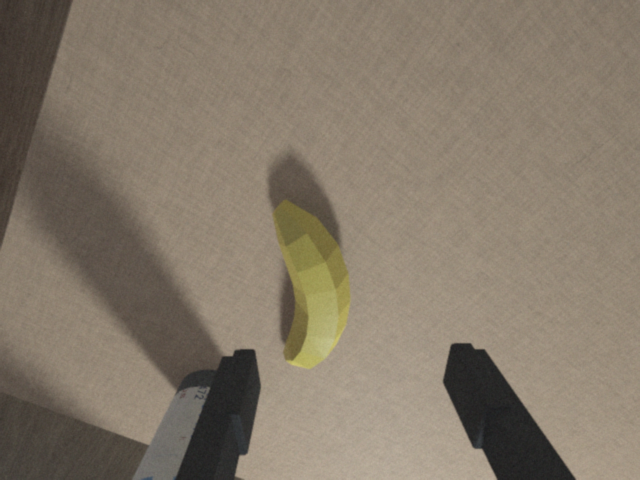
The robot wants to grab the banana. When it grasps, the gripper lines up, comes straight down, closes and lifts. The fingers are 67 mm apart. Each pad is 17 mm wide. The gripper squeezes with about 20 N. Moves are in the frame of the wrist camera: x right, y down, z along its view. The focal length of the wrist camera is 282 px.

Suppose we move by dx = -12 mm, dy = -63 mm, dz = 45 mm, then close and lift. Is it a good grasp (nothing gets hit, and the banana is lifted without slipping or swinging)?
No
